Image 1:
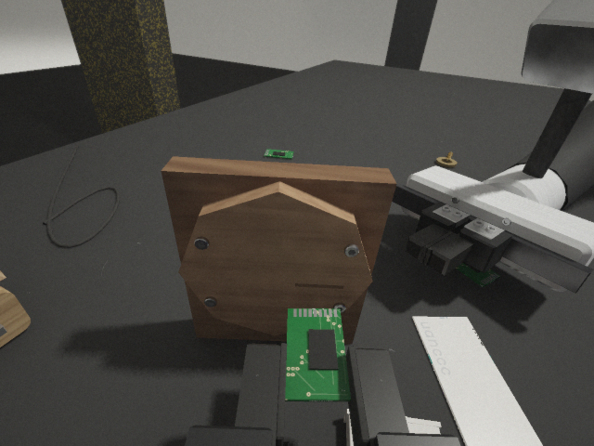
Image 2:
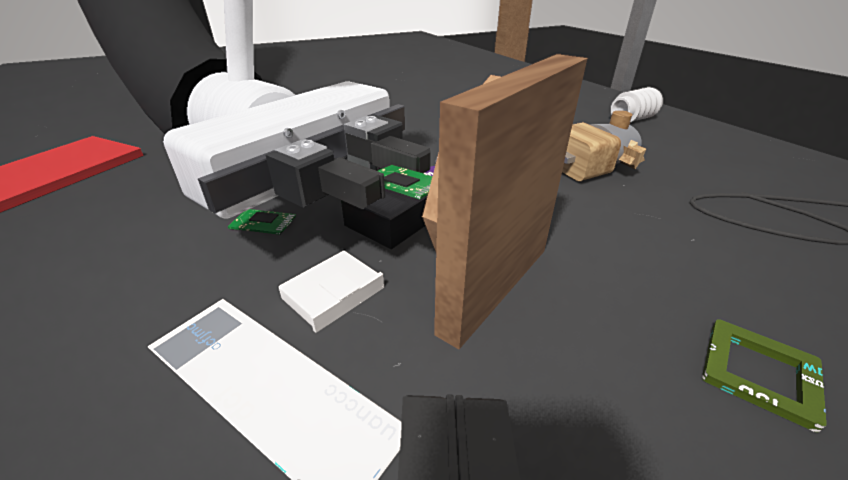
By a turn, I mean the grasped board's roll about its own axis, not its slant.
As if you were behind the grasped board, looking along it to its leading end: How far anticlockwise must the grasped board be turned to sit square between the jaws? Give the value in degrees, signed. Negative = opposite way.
-3.9

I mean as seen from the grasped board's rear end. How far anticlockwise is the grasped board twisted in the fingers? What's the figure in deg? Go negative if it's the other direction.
3.9
